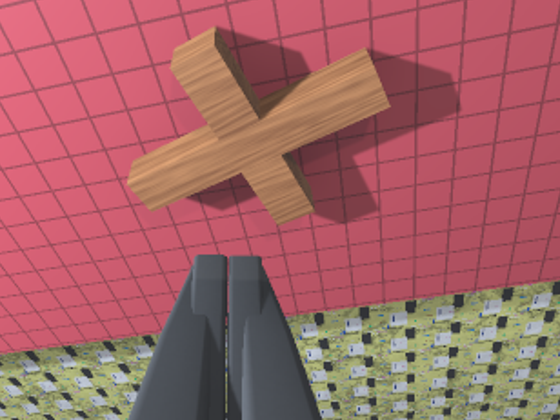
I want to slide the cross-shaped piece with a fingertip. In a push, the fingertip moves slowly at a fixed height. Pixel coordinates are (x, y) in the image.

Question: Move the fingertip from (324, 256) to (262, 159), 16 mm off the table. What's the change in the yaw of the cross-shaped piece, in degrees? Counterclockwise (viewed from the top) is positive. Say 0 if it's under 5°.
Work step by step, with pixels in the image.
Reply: In the image, it goes mostly up.
The center of mass is at (250, 136).
The push's line passes through the center of mass.
Pushing up, through the center of mass, slides it with almost no turn.
Answer: 0
